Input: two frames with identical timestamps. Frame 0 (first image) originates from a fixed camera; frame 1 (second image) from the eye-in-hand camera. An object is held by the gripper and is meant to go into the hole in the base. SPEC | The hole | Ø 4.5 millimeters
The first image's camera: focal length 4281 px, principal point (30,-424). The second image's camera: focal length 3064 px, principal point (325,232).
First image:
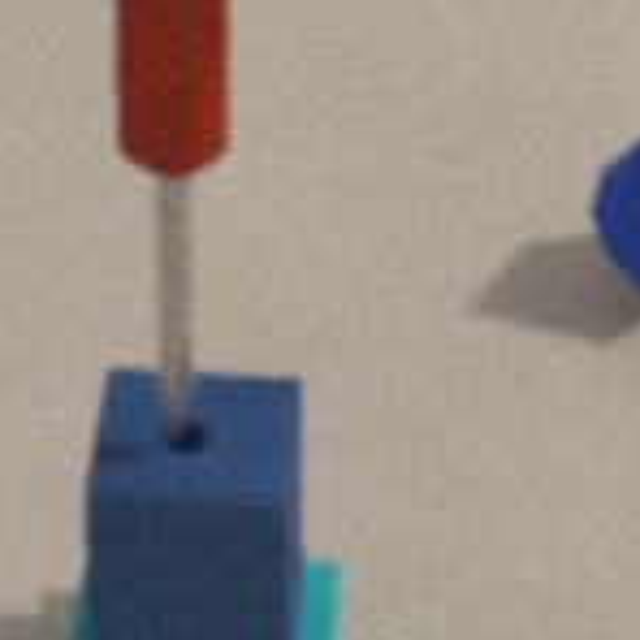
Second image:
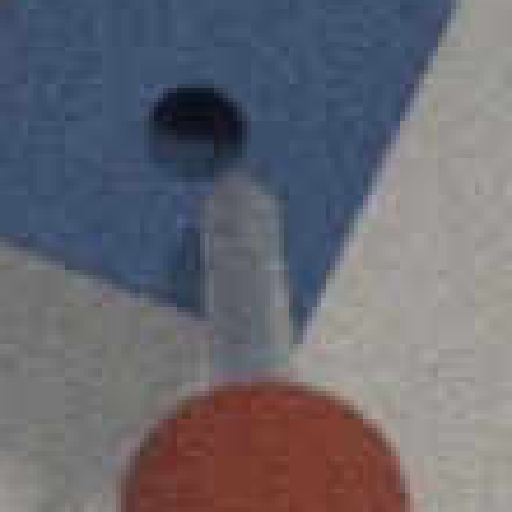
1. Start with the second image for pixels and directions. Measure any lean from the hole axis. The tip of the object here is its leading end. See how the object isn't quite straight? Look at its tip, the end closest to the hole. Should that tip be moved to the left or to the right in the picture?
Right
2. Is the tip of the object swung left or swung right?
It's swung left.
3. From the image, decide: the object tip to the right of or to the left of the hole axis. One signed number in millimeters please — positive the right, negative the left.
1.8
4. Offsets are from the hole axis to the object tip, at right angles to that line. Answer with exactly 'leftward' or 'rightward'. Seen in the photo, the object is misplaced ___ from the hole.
rightward
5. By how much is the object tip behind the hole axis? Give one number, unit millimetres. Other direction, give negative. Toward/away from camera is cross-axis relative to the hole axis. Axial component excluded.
1.2
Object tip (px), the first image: (176,434)
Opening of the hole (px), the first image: (184,437)
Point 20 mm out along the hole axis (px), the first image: (179,259)
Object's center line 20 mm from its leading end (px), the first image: (174,258)
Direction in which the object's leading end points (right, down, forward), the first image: [0.03, 0.87, 0.49]
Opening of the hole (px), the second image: (195,134)
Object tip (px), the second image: (236,177)
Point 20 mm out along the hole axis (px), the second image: (189,310)
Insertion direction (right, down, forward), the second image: [-0.03, -0.36, 0.93]
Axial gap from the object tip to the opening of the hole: 2.1 mm
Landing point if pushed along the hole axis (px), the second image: (236,160)
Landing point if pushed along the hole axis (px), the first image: (177,452)
